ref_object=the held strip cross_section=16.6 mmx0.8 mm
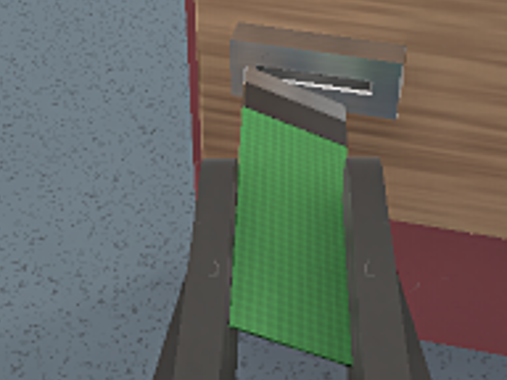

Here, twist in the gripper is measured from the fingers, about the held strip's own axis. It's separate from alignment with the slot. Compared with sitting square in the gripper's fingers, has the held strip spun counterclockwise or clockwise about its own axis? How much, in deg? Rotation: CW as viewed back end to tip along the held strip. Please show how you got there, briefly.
Across its tip, its midline runs from (245, 67) to (343, 107)
Square in the fingers, that would run from (240, 87) to (350, 87)
So it's rolled about 27° clockwise
Answer: clockwise, 27°
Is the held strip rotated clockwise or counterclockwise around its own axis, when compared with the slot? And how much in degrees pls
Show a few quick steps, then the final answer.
Across its tip, its midline runs from (245, 67) to (343, 107)
Matched to the slot, that would run from (240, 86) to (350, 88)
So it's rolled about 25° clockwise
Answer: clockwise, 25°
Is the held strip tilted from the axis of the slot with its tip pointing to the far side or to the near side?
far side
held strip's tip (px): (295, 87)
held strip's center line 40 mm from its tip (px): (295, 283)
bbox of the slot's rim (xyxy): [257, 66, 371, 93]
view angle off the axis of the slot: 37°
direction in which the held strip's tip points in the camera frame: [0.01, -0.62, 0.78]
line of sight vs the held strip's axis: 36°
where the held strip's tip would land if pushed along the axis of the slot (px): (300, 74)
